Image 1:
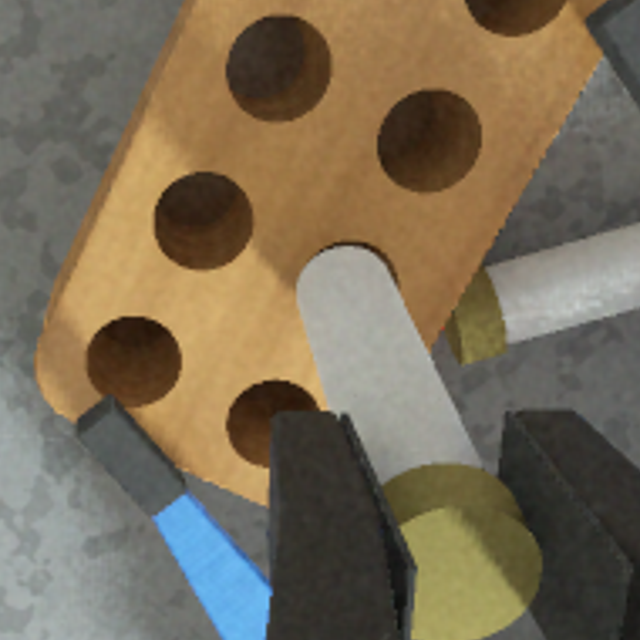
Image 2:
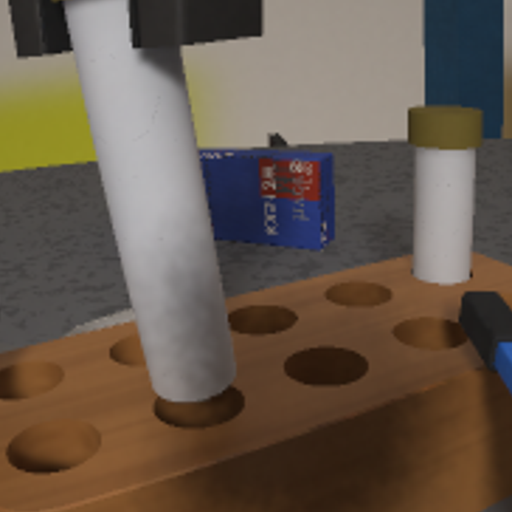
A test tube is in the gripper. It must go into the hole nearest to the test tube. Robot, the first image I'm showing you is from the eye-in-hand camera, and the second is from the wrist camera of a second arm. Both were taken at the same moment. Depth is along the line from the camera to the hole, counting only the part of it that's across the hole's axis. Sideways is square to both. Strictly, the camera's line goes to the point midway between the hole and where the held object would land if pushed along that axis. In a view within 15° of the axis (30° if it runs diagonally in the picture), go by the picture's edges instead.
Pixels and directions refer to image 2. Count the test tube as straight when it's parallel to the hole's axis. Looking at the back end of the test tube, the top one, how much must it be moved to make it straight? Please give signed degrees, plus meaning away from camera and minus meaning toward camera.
+6°
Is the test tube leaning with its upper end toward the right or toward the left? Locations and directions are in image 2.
Its upper end is leaning toward the left.
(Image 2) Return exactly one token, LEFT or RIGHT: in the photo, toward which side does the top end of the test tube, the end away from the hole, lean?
LEFT
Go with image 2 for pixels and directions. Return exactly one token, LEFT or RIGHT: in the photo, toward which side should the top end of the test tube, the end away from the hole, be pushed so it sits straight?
RIGHT
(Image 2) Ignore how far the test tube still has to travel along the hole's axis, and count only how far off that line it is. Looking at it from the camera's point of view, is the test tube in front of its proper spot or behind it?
behind
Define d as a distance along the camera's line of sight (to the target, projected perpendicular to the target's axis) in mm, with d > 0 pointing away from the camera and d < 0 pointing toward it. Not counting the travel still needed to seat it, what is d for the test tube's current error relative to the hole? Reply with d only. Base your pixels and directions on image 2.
2.2
